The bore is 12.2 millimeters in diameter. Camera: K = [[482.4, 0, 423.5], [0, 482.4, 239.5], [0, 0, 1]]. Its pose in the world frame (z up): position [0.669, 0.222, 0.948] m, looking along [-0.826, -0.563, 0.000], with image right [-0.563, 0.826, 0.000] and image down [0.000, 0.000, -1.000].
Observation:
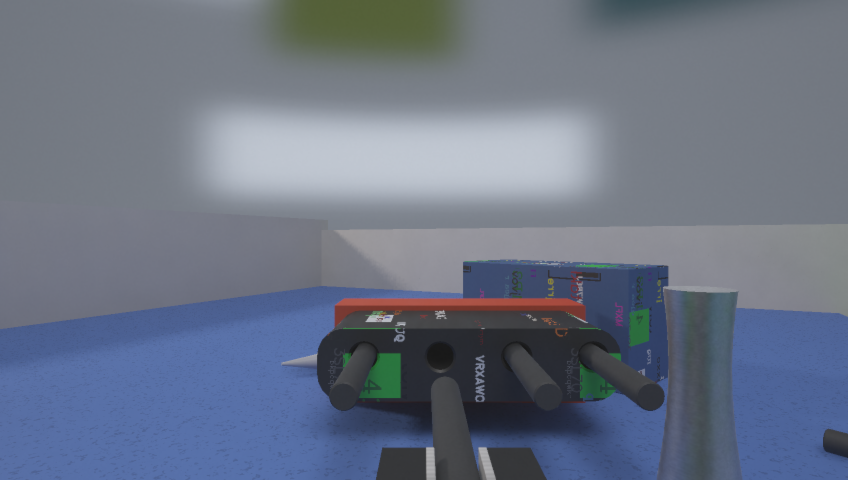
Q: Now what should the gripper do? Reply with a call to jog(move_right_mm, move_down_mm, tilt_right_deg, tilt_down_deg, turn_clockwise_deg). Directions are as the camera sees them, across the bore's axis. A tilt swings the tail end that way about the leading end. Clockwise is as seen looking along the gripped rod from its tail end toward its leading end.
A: jog(0.0, 0.4, 0, 0, 0)
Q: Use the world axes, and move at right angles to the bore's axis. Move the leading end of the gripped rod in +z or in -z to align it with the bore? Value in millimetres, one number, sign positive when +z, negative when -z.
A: -0.4
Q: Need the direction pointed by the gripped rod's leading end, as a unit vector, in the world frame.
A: [-0.83, -0.56, 0.00]
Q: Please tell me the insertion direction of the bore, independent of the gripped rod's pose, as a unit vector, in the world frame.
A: [-0.83, -0.56, 0.00]
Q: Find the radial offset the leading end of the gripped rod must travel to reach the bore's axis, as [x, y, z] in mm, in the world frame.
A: [0.0, 0.0, -0.4]
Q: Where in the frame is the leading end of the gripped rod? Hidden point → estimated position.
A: [445, 390]
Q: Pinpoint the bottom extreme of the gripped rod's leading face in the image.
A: [445, 403]
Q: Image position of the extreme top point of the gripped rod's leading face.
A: [445, 377]
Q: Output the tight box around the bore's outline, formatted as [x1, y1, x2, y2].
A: [427, 343, 453, 370]
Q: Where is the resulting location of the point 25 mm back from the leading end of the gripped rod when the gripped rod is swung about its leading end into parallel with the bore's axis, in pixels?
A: [448, 416]
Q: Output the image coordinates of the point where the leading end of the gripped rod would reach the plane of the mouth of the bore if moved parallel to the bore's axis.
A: [440, 356]
